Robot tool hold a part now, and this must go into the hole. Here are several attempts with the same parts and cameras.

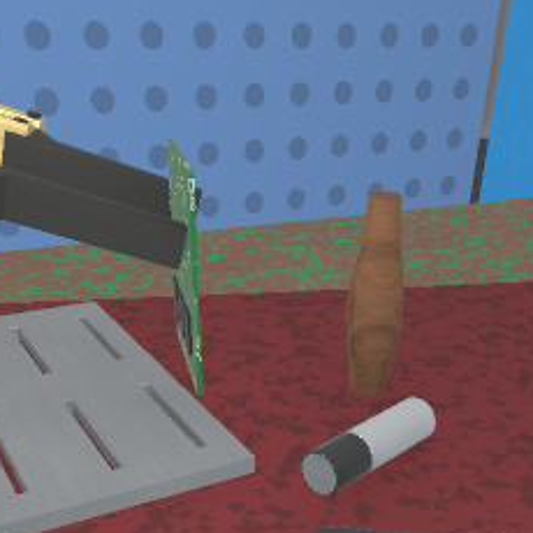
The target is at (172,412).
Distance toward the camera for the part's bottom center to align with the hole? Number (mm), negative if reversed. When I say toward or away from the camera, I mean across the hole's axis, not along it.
1

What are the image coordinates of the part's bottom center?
(189,364)

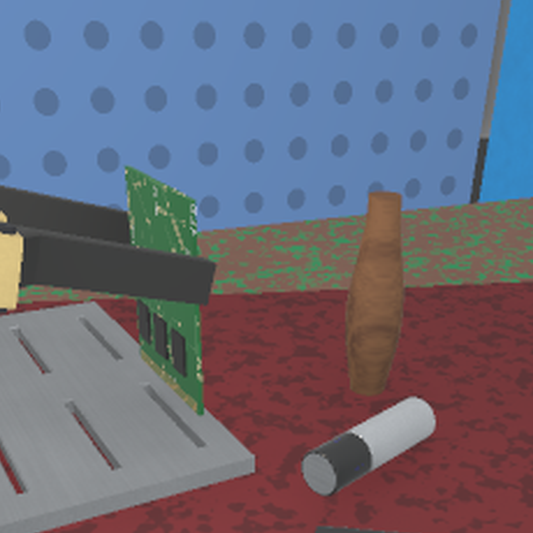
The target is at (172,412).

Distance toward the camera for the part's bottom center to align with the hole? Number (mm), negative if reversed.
0

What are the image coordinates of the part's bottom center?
(170,385)

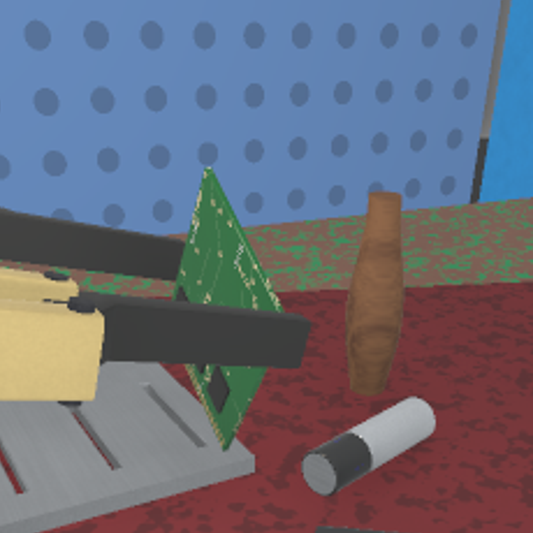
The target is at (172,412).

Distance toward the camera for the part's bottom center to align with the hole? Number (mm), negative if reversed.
-13

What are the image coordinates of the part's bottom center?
(195,385)

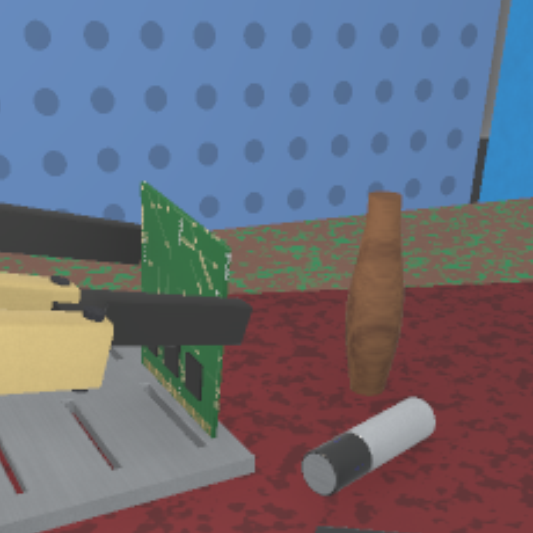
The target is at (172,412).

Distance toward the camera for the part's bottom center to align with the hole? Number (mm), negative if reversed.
2

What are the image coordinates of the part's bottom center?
(177,398)

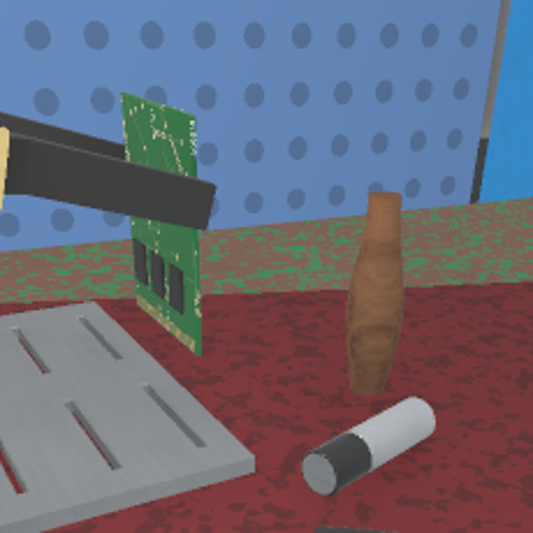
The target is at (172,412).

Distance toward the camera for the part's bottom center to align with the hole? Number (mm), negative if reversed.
0

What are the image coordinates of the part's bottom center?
(167,328)

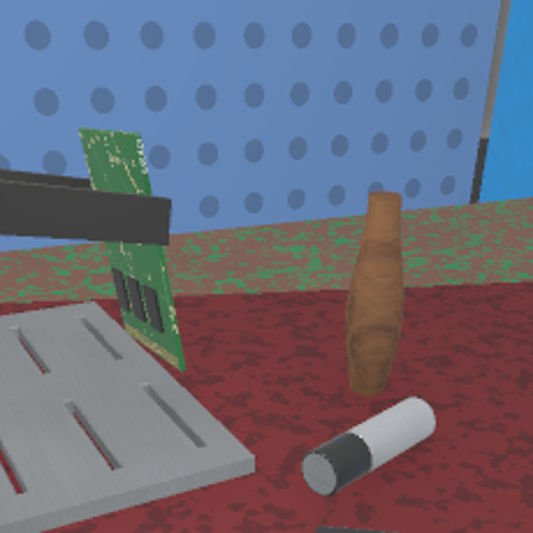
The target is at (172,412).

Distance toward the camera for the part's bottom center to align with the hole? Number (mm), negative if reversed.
-2

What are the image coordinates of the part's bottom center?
(153,350)

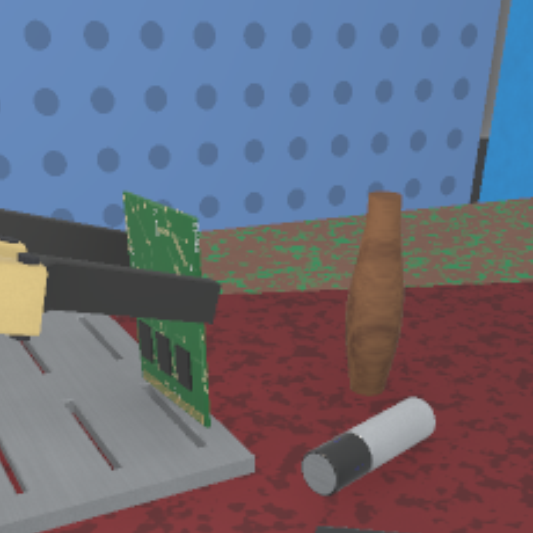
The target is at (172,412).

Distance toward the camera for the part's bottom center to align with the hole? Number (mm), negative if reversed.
3

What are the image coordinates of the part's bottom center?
(174,401)

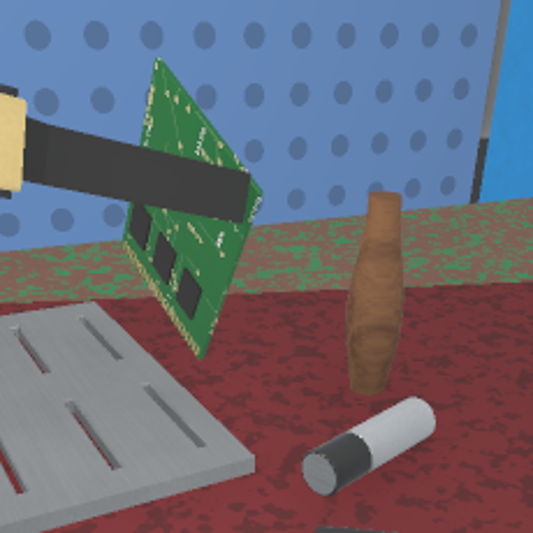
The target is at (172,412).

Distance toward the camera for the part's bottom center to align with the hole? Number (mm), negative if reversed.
3

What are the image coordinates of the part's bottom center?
(161,301)
